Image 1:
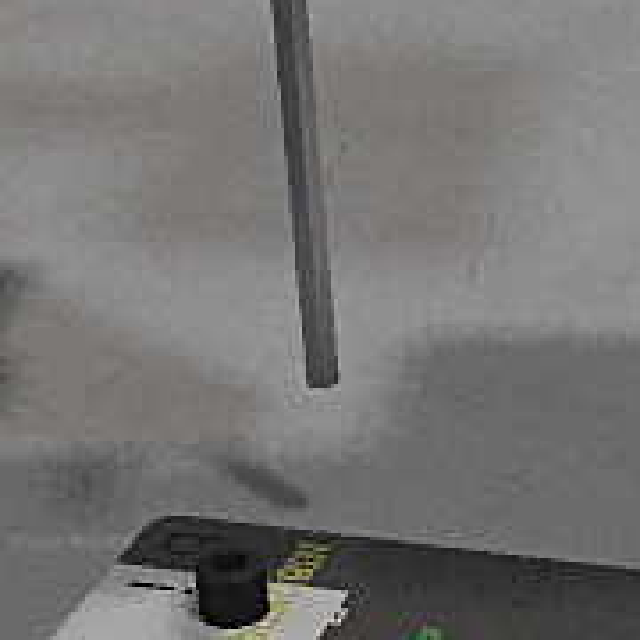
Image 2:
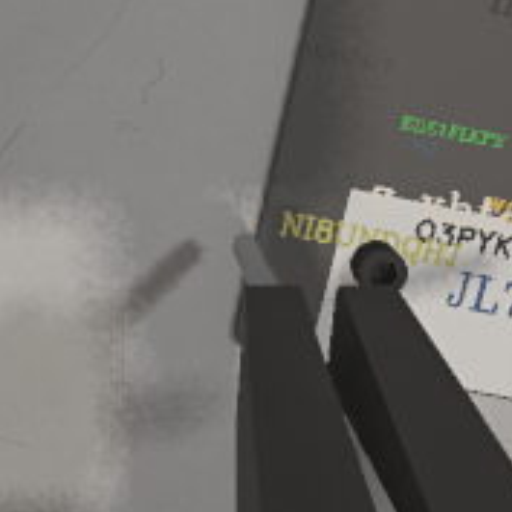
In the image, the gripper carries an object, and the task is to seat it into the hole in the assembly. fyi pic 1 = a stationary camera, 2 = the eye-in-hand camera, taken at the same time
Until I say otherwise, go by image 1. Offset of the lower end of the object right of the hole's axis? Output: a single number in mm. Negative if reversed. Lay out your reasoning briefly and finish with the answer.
Tip at (322, 381), hole at (229, 562)
Gap along the axis ≈ 9.3 mm
Pushed straight in, it lands at (330, 465)
Its miss has a component of 110.4 px right
Scale that way ≈ 10.32 px/mm
Offset = 110.4 / 10.32 = 10.7 mm
So: 10.7
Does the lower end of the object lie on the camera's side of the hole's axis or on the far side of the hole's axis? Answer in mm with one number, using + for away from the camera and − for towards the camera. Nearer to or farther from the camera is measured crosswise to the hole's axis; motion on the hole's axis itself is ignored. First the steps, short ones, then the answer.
Image 1: tip at (322, 381), hole at (229, 562)
Image 2: tip at (245, 244), hole at (383, 274)
Let g be the gap along the axis, d the offset away from image 1's camera, and s the offset to the right in image 1
s ≈ 10.7 mm
In image 1 it looks 16.7 mm out along the axis: 0.87 g + 0.5 d - 0.01 s = 16.7
In image 2 it looks -10.8 mm across the axis (right is positive): -0.89 d + 0.45 s = -10.8
Solving: g = 9.2 mm, d = 17.5 mm
So: 17.5
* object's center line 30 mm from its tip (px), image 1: (296, 87)
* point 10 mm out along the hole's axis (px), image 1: (218, 468)
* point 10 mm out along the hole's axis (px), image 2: (401, 296)
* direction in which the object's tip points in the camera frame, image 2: [0.00, -0.23, 0.97]
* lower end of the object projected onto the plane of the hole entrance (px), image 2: (236, 227)
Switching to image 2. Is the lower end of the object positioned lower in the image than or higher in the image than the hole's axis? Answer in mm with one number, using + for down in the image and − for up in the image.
-6.4
